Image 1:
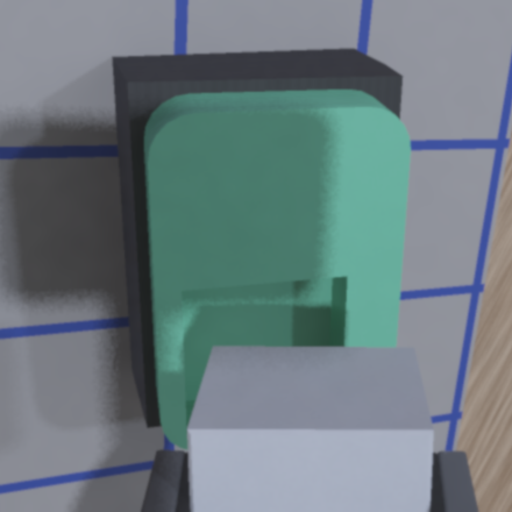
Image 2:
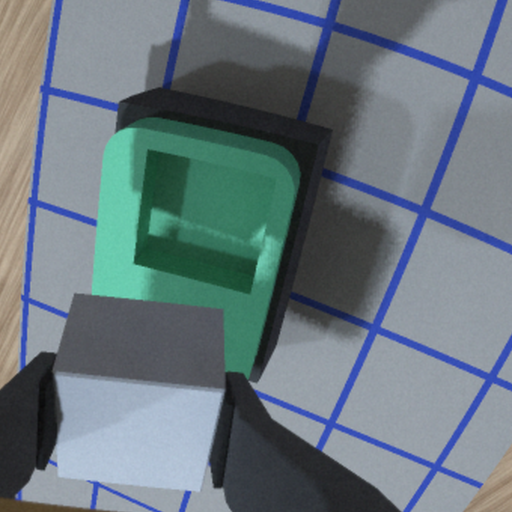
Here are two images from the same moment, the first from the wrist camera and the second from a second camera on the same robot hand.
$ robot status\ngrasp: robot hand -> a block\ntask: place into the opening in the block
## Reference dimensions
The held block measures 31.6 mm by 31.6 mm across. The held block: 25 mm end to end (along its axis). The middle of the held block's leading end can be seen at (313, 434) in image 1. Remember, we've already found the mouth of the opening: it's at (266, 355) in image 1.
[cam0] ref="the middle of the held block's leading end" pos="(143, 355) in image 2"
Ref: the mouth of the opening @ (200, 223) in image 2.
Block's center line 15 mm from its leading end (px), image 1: (311, 490)
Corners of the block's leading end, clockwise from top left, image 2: (77, 293), (220, 309), (201, 408), (77, 395)
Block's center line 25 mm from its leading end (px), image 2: (133, 438)
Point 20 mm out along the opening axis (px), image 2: (180, 250)
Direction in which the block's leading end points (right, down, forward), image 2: [0.02, -0.68, 0.73]
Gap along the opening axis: 0.0472 m
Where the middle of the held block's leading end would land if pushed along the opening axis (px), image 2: (196, 269)
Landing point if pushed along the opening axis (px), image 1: (261, 298)
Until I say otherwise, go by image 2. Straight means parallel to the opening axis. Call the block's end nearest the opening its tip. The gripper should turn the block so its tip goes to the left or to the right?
So the tip goes to the right.
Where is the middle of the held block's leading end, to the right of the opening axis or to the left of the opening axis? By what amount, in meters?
Left, 0.0012 m
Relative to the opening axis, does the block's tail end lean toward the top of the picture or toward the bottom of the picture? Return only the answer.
Down
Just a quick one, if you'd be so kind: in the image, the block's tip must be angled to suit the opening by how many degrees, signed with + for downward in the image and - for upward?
+8°
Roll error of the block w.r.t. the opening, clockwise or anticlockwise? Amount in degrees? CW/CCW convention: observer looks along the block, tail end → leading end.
Anticlockwise, 1°
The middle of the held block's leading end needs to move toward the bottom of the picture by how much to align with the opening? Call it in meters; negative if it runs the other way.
-0.0145
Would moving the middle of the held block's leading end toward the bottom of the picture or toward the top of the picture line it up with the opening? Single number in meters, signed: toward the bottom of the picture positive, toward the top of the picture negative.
-0.0145
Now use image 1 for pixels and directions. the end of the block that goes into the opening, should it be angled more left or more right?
left
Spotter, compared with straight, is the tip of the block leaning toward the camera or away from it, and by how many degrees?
Away from the camera, 10°
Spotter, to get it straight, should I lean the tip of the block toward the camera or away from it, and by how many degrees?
Toward the camera, 10°
